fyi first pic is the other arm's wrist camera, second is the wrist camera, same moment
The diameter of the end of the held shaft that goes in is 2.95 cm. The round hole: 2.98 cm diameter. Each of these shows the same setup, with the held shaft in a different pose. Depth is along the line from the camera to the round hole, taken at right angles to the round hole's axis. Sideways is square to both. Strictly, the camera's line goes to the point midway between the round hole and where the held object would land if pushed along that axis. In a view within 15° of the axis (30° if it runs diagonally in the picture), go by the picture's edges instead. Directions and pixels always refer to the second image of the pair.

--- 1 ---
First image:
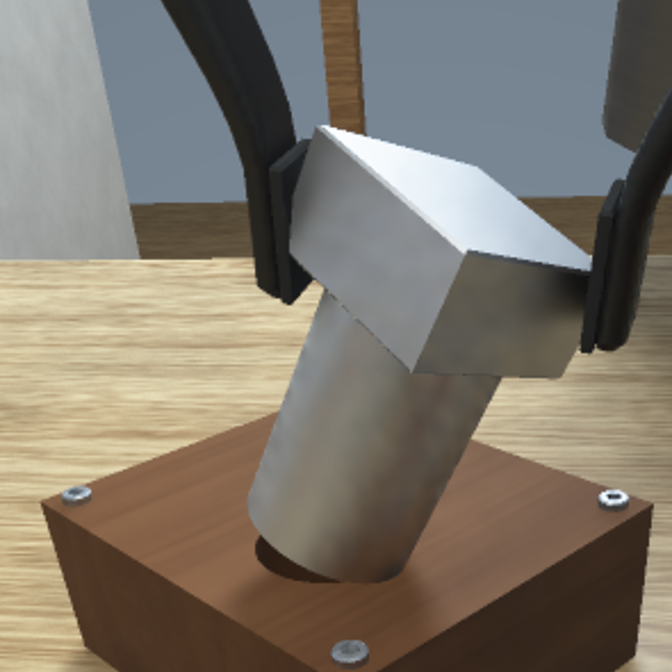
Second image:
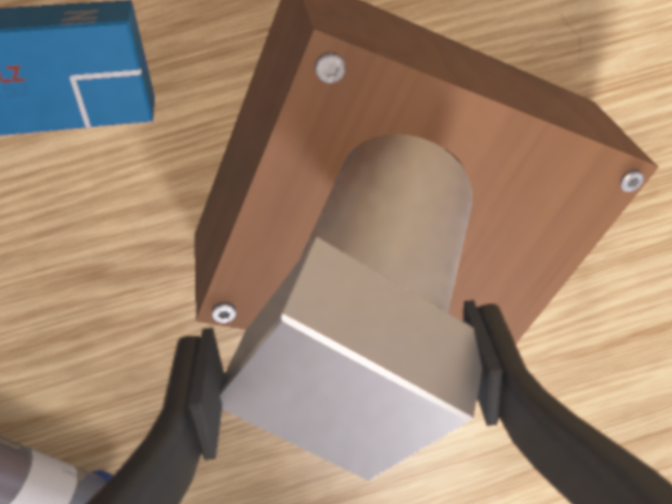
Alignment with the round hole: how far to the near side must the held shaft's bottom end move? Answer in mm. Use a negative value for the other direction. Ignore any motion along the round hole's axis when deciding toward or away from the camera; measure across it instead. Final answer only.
-7.3
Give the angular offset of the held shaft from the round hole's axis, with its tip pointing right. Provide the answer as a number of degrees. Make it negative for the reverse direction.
26
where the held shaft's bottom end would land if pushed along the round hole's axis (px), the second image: [397, 175]

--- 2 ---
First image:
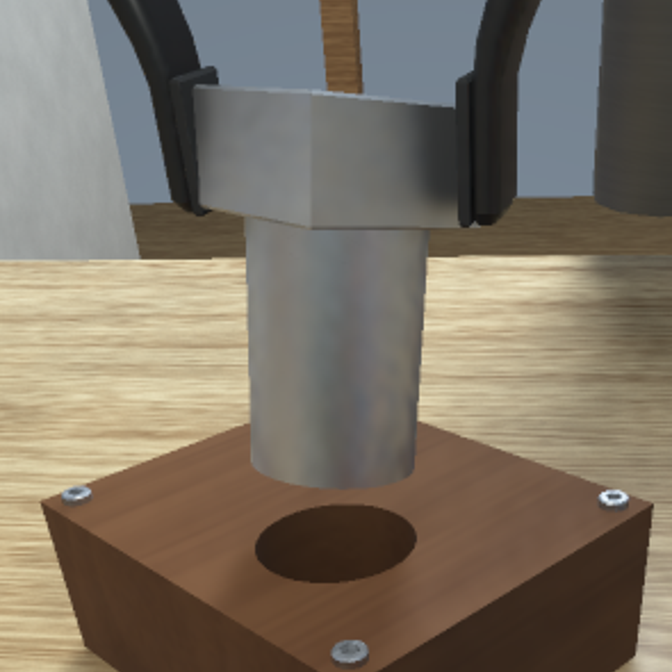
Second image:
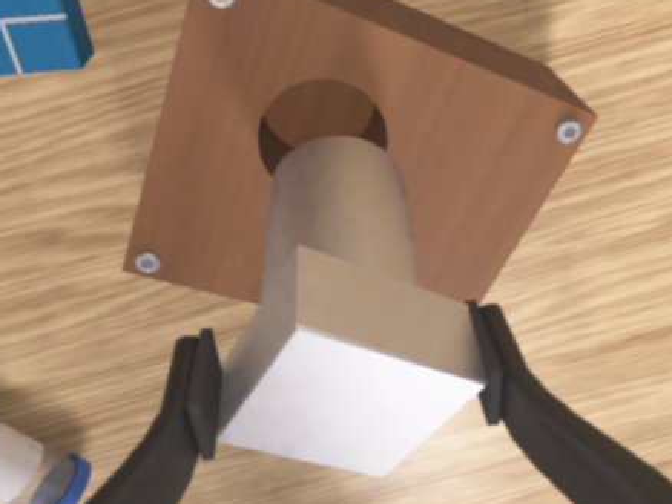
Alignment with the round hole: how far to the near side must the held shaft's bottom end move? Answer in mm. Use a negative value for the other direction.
6.7
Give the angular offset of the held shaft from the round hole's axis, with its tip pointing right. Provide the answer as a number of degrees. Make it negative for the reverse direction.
4
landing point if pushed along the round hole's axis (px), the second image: [335, 168]

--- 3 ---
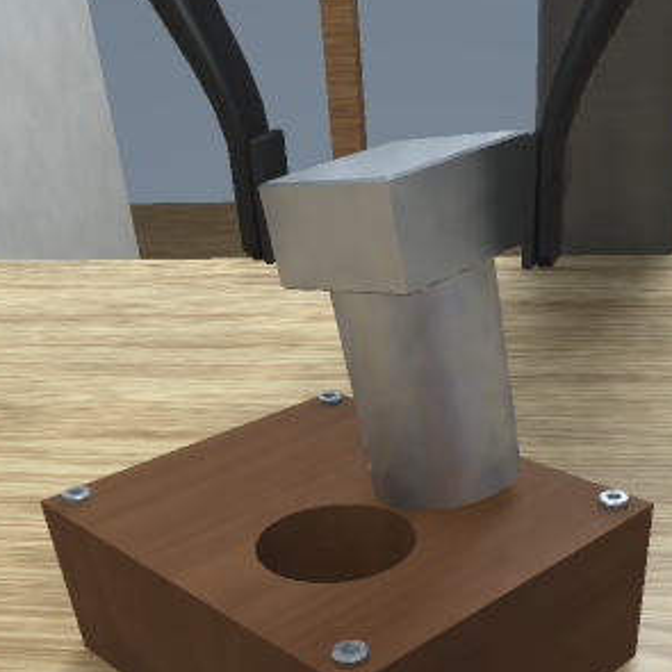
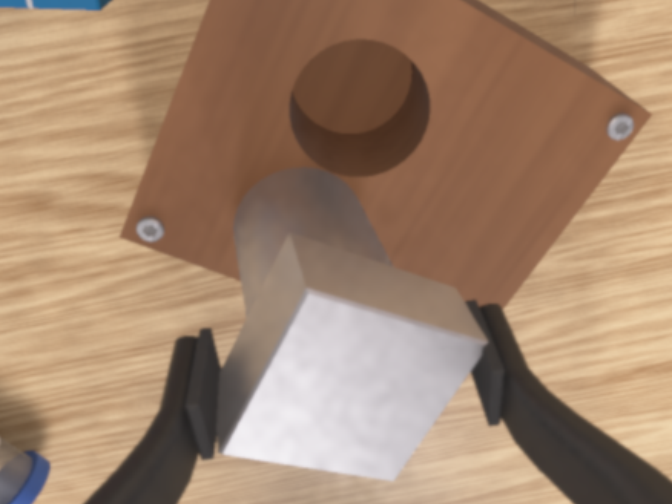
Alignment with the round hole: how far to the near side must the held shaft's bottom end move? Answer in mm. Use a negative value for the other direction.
24.6
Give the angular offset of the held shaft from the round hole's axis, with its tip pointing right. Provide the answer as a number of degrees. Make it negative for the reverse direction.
-8
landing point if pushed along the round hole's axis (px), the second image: [299, 222]
